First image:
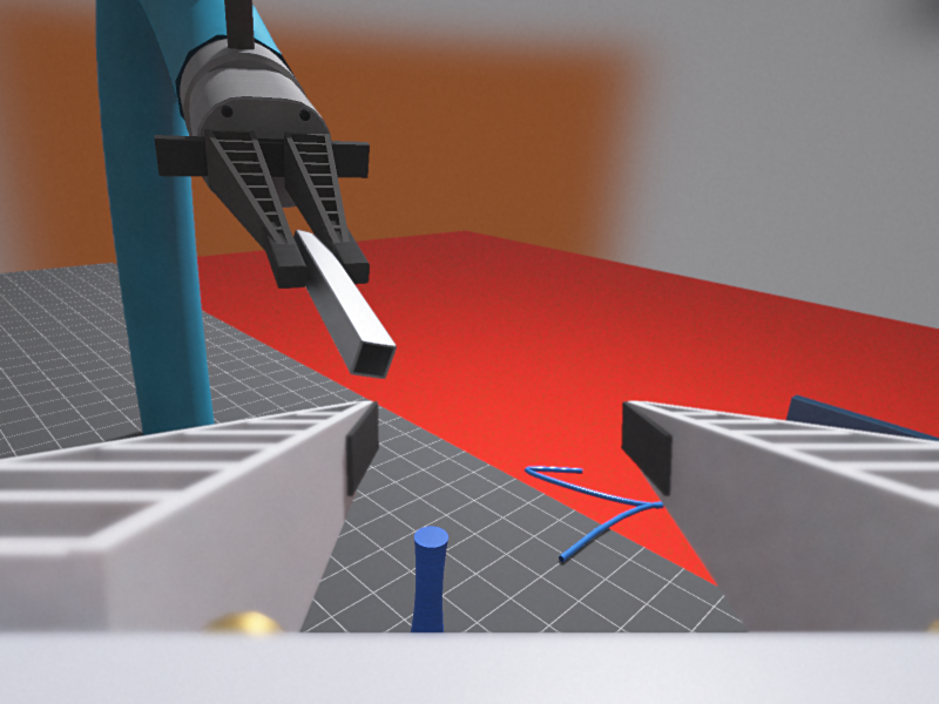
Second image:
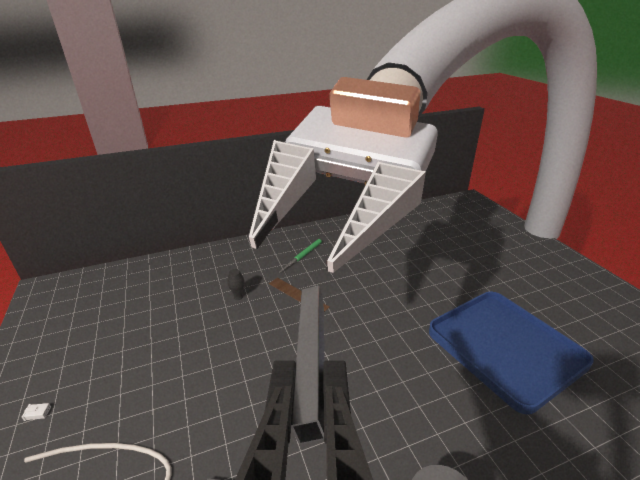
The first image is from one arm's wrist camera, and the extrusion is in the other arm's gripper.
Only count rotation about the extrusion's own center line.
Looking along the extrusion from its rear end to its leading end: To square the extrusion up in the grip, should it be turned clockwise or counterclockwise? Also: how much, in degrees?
Clockwise, 16°

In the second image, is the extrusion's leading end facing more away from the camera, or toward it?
Away

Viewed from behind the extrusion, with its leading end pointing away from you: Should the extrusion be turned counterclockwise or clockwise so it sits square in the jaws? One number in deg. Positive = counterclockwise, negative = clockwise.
-16

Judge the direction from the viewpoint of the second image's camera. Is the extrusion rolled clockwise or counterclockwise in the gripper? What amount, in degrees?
Counterclockwise, 16°
